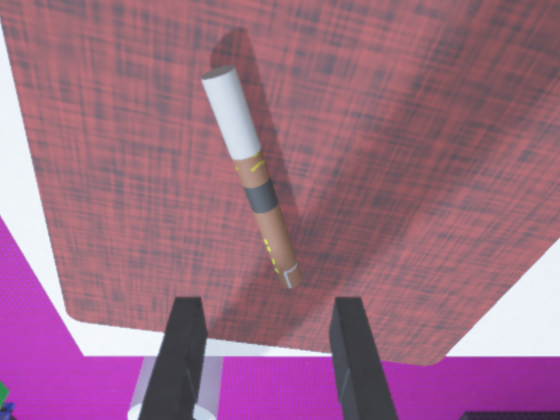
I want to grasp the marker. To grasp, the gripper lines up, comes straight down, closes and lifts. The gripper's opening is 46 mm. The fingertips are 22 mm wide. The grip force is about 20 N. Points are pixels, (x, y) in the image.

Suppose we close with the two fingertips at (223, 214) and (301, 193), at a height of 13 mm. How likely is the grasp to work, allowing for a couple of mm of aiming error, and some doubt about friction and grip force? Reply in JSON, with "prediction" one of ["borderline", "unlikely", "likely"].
{"prediction": "borderline"}
